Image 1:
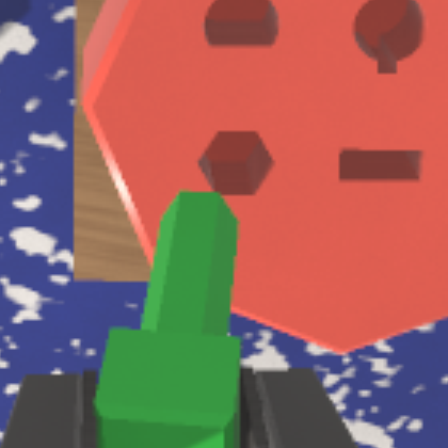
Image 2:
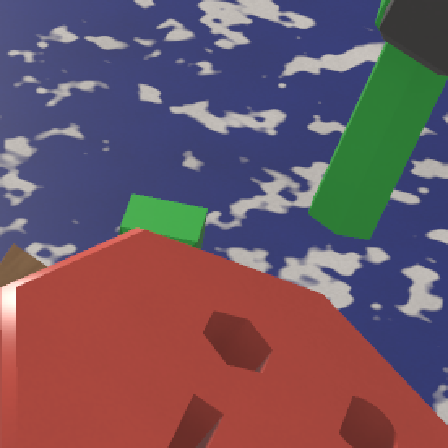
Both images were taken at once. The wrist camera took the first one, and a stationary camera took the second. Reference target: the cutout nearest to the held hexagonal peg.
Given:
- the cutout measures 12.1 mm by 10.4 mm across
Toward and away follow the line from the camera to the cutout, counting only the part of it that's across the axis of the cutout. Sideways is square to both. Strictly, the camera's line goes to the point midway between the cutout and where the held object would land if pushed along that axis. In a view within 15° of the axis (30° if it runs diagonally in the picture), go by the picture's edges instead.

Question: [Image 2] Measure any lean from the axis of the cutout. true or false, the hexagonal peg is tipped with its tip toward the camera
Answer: true

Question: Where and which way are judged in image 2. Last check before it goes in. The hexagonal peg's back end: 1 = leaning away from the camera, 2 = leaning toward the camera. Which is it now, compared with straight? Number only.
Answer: 1

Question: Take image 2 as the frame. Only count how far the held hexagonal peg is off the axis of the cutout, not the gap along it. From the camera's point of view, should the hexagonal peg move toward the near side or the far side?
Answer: Toward the near side.

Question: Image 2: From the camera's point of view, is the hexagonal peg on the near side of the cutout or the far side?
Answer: The far side.

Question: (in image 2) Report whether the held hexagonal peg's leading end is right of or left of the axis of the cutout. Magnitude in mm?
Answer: 0.2 mm right

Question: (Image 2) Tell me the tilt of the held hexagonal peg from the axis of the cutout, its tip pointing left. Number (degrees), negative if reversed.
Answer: -13
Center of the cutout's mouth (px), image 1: (236, 163)
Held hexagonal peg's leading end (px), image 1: (200, 219)
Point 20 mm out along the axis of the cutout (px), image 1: (250, 220)
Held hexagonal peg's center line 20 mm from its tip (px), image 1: (186, 317)
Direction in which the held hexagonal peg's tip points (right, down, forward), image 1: [0.16, -0.42, 0.89]
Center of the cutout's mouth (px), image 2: (237, 341)
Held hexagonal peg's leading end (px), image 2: (340, 219)
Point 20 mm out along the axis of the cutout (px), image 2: (310, 253)
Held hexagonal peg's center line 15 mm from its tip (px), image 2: (383, 129)
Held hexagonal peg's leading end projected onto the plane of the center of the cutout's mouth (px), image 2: (257, 319)
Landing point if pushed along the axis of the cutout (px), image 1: (189, 154)
